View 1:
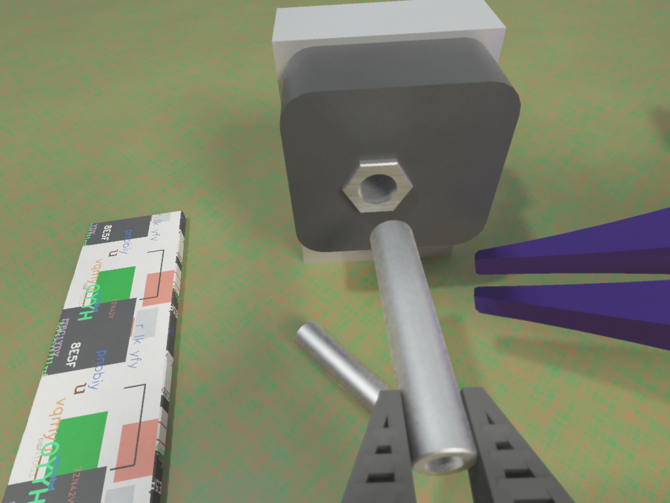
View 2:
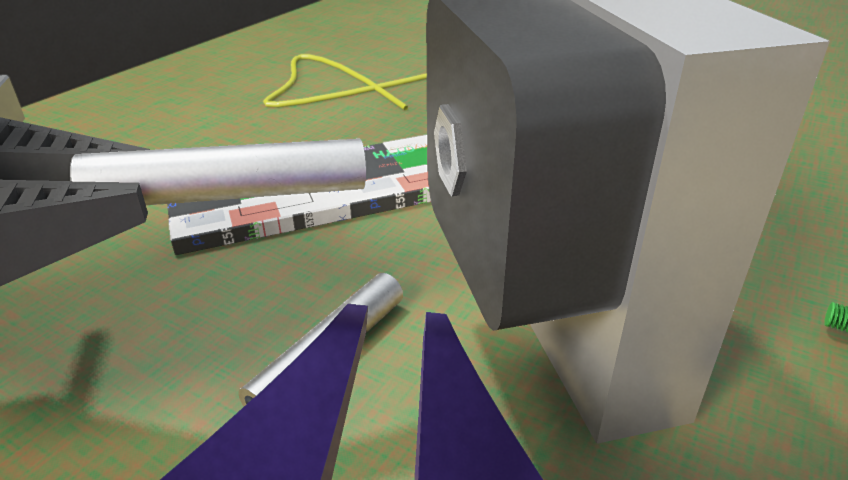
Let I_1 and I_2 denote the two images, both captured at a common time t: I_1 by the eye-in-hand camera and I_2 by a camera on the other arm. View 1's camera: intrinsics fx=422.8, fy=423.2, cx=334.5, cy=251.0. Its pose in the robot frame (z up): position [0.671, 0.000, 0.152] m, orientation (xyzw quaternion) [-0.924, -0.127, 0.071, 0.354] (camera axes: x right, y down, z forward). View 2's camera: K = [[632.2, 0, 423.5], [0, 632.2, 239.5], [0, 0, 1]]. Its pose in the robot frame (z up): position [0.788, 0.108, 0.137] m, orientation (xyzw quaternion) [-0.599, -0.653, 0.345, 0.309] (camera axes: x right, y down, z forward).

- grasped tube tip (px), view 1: (391, 236)
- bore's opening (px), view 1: (377, 189)
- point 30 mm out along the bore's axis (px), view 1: (390, 263)
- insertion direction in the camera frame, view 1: [-0.04, -0.74, 0.67]
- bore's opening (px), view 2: (444, 151)
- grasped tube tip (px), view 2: (361, 164)
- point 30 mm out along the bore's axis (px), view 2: (319, 166)
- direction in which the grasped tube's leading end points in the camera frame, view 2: [0.96, -0.09, 0.25]
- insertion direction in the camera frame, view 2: [0.97, -0.14, 0.19]
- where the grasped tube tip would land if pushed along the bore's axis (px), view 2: (446, 153)
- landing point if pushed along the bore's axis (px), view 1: (382, 189)
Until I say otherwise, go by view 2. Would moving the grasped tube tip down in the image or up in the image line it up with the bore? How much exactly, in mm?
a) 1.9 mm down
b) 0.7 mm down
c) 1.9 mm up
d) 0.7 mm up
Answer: d
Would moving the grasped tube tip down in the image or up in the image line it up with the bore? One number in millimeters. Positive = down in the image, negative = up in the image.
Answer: -0.7
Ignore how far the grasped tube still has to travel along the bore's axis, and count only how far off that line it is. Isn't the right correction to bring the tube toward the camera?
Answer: No
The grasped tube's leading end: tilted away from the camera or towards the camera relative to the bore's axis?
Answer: away
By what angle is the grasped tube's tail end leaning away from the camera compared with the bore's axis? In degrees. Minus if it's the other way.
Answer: -3
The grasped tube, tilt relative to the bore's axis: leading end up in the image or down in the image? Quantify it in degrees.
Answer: down, 3°
